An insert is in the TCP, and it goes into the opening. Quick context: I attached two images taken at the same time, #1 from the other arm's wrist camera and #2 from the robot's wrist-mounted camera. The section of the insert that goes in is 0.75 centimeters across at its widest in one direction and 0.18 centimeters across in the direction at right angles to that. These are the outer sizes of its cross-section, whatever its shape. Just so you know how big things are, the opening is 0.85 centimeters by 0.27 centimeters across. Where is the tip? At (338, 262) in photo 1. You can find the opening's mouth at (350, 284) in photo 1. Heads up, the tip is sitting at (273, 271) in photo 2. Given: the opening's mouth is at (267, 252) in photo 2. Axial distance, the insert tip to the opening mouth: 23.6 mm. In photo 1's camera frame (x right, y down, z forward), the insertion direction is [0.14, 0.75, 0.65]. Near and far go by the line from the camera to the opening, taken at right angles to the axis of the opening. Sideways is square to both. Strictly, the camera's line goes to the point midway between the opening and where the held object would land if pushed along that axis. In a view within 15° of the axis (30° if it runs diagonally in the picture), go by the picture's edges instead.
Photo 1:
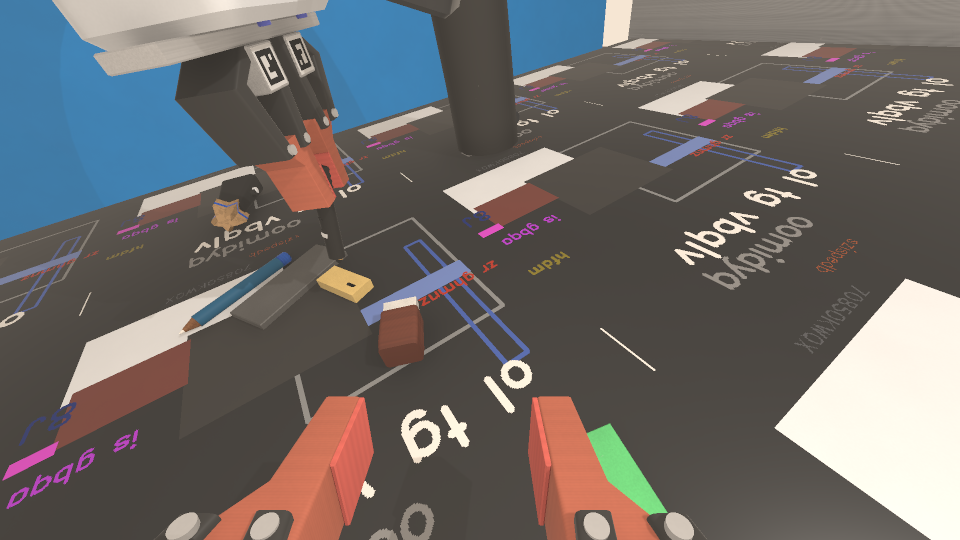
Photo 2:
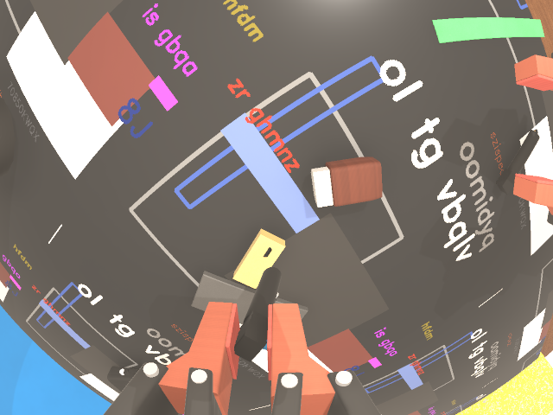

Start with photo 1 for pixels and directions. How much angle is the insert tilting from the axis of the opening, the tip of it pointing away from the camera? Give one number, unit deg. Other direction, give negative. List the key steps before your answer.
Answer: If it were straight, the insert would be seen about 58° from end-on
It's seen about 60° from end-on
Its back end leans 60 - 58 = 2° away from the camera, so its tip points towards the camera
So: -2
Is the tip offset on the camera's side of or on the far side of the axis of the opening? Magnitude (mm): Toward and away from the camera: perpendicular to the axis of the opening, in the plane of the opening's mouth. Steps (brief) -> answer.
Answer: Photo 1: tip at (338, 262), opening at (350, 284)
Photo 2: tip at (273, 271), opening at (267, 252)
Let g be the gap along the axis, d the offset away from photo 1's camera, and s the offset to the right in photo 1
s ≈ 0.0 mm
In photo 1 it looks 16.6 mm out along the axis: 0.81 g + 0.59 d = 16.6
In photo 2 it looks 3.4 mm across the axis (right is positive): -0.79 d - 0.61 s = 3.4
Solving: g = 23.6 mm, d = -4.3 mm
So: camera's side, 4.3 mm
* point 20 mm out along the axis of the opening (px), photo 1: (339, 263)
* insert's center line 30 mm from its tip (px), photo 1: (328, 220)
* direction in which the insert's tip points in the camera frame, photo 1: [-0.03, 0.83, 0.55]
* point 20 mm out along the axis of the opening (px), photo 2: (267, 271)
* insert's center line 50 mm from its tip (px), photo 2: (254, 328)
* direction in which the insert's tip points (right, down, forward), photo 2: [0.13, -0.22, 0.97]
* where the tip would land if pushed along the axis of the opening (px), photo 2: (273, 249)
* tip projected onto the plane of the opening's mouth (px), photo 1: (352, 288)
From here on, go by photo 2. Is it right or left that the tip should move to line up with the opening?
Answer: left
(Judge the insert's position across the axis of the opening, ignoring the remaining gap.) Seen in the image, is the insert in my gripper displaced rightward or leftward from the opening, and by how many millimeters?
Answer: Rightward, 3.5 mm
